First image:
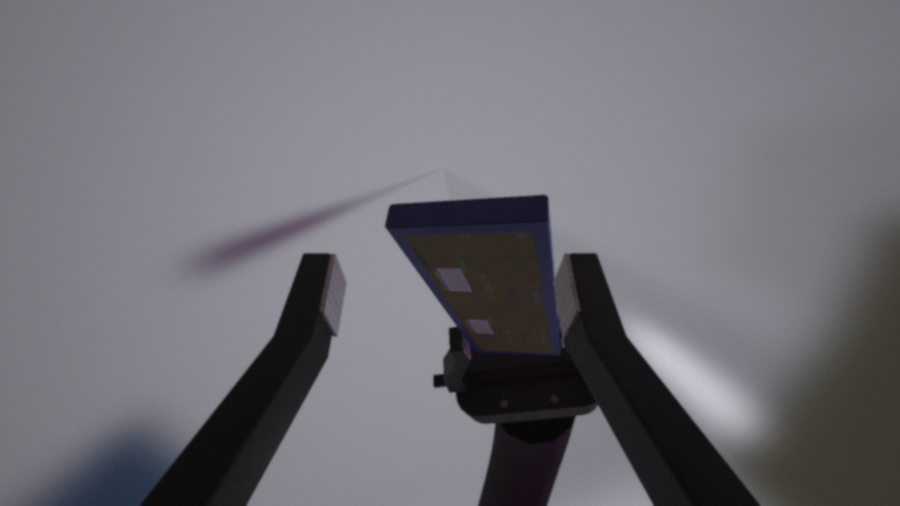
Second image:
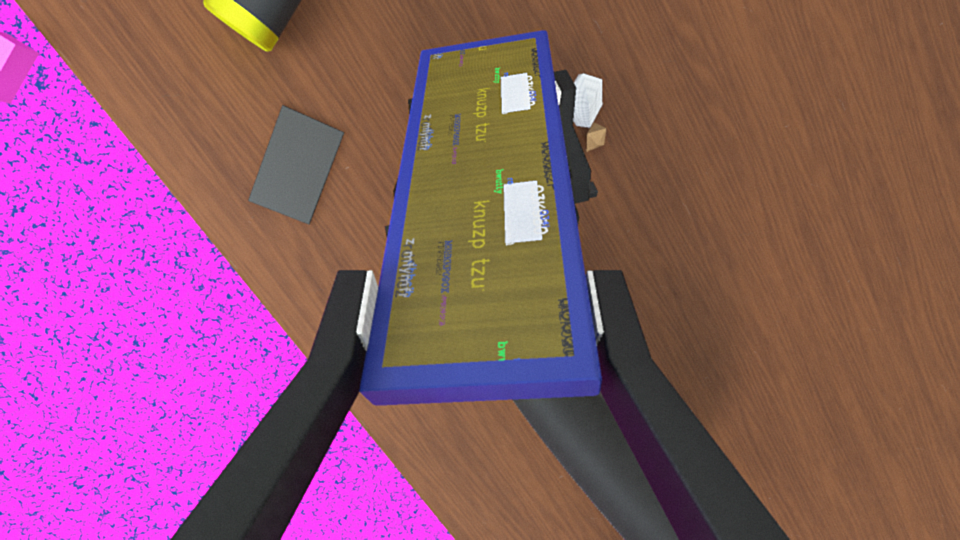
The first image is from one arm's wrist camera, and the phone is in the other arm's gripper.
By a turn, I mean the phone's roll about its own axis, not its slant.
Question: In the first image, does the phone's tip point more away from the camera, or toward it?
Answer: toward

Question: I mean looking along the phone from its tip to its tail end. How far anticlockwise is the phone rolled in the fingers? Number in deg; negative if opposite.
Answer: -9.7

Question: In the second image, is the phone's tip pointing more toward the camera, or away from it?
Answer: away
